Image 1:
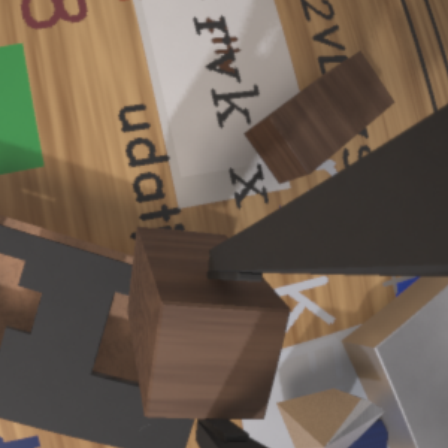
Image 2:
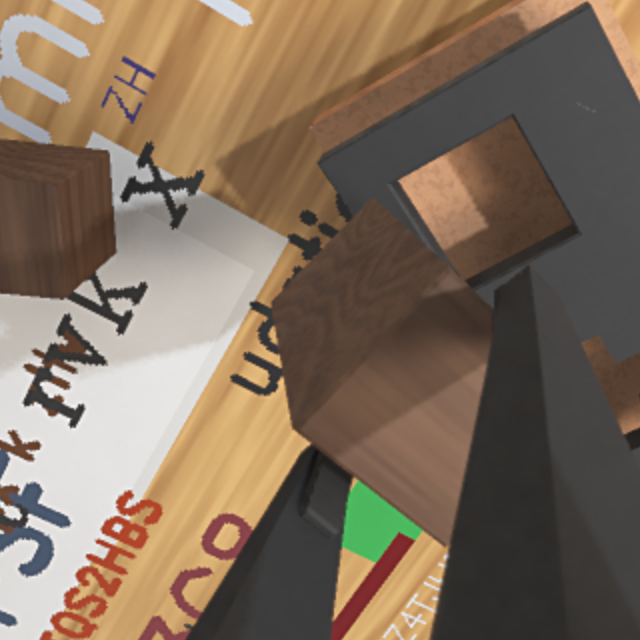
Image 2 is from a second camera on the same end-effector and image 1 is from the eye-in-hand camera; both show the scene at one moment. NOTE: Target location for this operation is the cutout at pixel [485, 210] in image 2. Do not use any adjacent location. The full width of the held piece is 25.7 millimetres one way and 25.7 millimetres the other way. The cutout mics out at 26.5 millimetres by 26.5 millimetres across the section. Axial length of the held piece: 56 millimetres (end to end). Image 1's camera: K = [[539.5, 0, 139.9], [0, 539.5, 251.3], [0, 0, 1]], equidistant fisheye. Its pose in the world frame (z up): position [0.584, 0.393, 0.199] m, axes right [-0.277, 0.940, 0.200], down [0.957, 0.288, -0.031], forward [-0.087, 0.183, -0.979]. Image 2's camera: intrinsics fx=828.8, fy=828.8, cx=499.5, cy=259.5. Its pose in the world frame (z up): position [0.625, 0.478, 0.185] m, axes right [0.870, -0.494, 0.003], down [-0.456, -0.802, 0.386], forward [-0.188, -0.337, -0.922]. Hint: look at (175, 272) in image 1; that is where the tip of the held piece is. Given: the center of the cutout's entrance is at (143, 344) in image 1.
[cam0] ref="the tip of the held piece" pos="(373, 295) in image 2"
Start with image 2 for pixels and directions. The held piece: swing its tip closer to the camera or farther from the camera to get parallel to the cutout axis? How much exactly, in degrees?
13° closer

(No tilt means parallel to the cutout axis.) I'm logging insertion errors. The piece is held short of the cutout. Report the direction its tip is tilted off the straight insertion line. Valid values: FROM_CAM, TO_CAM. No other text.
FROM_CAM

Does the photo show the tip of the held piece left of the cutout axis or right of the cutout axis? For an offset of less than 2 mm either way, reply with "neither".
Left

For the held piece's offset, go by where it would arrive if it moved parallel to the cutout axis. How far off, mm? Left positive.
17.6 mm

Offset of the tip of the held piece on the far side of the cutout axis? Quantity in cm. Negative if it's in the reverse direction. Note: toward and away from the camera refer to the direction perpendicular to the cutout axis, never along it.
+1.57

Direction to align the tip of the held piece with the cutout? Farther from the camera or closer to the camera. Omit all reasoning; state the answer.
Closer

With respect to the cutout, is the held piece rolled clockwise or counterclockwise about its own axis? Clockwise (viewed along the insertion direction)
Counterclockwise

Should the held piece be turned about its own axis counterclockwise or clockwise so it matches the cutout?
Clockwise
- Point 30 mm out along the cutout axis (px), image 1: (167, 359)
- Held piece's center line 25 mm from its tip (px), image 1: (190, 305)
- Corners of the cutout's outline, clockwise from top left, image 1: (115, 292), (194, 314), (171, 393), (92, 373)
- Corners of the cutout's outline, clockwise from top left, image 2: (390, 185), (512, 117), (578, 234), (461, 295)
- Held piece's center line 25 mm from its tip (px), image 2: (399, 336)
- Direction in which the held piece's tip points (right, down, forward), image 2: [-0.30, -0.22, 0.93]
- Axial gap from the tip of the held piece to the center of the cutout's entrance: 1.36 cm
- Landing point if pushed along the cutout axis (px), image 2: (382, 266)
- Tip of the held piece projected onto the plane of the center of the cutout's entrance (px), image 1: (164, 272)

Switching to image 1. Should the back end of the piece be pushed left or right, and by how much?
Right, 6°
